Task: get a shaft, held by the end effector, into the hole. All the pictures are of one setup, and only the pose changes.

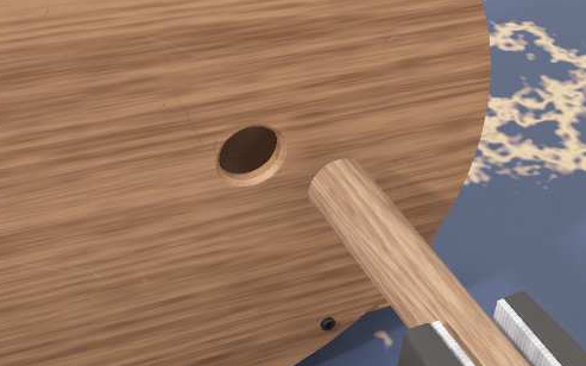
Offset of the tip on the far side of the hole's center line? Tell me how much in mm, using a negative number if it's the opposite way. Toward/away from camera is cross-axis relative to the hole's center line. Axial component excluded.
16.0
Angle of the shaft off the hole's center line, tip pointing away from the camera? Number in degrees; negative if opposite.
-4
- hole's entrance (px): [251, 156]

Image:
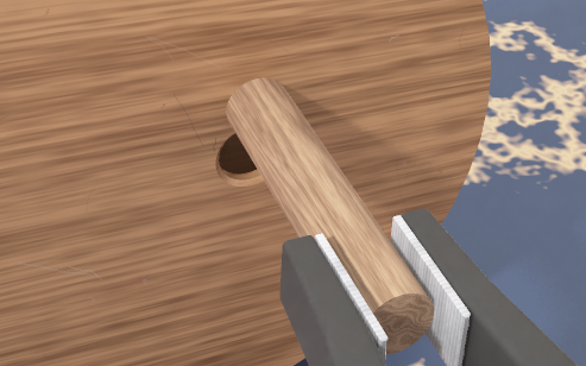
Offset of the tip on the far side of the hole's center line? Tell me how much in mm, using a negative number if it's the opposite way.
-13.6
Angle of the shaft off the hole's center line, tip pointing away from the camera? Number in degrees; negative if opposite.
0
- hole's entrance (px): [251, 156]

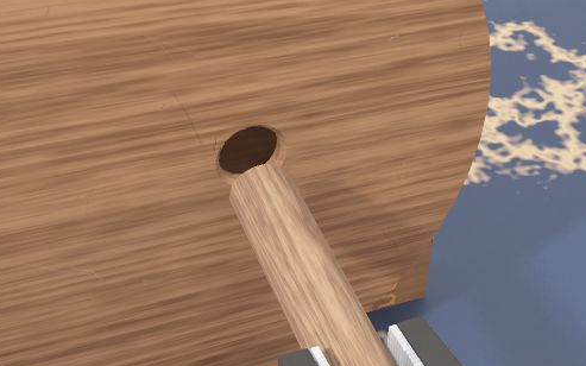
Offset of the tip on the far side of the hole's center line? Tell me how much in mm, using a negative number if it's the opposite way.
1.1
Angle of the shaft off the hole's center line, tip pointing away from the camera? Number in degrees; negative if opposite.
-2
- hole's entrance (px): [251, 156]
